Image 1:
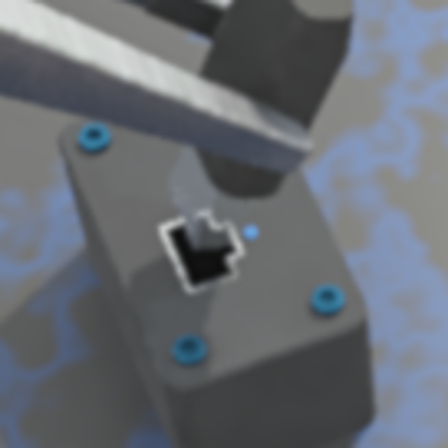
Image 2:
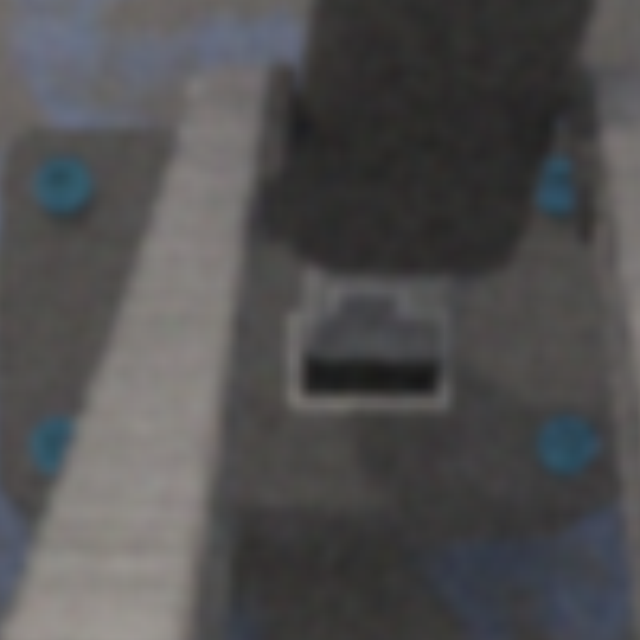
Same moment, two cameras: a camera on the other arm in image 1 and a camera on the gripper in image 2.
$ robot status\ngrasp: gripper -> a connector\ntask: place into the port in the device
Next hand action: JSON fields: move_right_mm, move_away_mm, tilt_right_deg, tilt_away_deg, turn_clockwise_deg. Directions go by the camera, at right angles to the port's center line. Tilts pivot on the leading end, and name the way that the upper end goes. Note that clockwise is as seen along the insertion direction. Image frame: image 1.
{"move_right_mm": -1.3, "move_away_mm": -0.1, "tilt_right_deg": -24, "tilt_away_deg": 0, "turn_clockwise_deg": 0}
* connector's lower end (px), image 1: [200, 215]
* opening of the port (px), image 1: [198, 251]
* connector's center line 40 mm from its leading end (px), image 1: [287, 29]
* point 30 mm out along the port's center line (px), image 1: [173, 124]
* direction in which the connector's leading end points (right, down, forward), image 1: [-0.41, 0.45, 0.79]
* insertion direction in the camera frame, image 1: [-0.02, 0.41, 0.91]
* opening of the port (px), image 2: [369, 359]
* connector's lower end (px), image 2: [376, 326]
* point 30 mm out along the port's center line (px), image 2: [390, 292]
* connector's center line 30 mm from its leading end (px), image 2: [429, 91]
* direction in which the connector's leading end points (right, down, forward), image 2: [-0.15, 0.64, 0.76]
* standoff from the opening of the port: 8.4 mm
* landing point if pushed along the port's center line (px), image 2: [370, 343]
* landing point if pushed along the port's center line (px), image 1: [207, 249]
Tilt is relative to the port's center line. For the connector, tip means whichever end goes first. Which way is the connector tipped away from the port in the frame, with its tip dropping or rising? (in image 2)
dropping
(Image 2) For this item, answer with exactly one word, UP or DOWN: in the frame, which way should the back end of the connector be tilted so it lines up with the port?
DOWN
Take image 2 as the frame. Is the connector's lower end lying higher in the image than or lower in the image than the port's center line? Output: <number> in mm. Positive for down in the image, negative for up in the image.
-1.3
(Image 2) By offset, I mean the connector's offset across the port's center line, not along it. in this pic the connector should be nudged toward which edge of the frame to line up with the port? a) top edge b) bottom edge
b
